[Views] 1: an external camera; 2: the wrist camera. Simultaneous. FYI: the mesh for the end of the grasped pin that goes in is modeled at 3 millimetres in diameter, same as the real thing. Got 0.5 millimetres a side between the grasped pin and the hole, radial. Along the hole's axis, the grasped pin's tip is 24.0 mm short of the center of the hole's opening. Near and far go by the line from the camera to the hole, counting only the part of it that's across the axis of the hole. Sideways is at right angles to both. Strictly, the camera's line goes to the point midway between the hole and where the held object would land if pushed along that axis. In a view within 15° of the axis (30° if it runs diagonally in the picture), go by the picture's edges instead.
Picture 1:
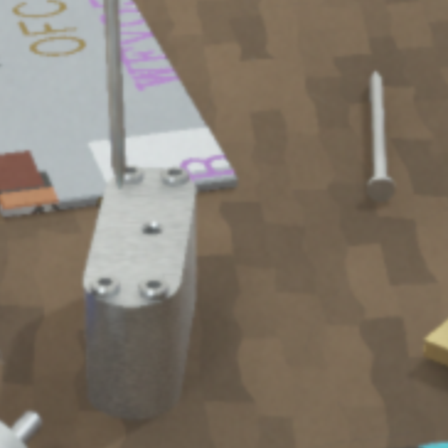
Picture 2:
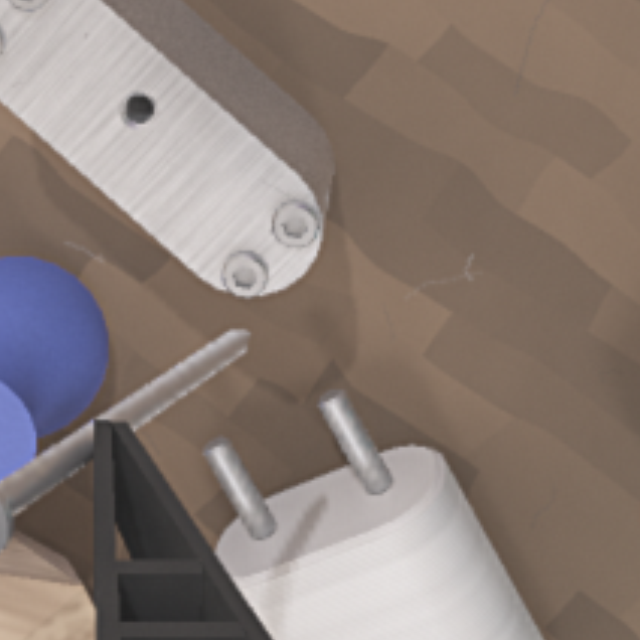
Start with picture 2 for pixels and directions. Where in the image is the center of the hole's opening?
[138, 110]
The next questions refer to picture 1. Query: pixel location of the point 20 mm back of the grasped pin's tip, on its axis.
[115, 87]
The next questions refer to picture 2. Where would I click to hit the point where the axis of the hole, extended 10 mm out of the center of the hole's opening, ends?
[124, 132]
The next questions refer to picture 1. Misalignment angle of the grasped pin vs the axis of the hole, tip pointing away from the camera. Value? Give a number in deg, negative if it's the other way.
-16.8
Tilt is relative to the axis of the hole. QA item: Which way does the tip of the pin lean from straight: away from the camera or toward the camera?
The tip leans 16.8° toward the camera.
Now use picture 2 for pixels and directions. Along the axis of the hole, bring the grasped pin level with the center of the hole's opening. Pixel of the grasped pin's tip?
[268, 258]
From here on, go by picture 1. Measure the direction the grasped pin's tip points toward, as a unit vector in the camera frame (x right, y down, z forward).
[0.07, 0.98, 0.21]
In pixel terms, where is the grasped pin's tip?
[119, 188]
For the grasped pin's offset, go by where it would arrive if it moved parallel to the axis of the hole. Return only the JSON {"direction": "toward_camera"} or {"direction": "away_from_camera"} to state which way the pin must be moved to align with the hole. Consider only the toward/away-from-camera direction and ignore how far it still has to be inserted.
{"direction": "away_from_camera"}
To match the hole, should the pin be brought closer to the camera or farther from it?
Farther
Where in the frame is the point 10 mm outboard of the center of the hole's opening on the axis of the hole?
[151, 187]
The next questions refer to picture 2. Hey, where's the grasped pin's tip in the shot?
[248, 333]
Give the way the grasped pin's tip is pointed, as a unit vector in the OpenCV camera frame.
[0.45, -0.09, 0.89]
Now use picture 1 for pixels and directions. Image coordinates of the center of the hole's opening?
[151, 228]
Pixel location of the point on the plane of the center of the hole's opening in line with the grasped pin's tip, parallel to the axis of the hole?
[122, 293]
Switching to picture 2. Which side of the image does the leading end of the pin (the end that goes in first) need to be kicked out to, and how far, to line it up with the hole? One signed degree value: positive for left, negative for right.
16.8°
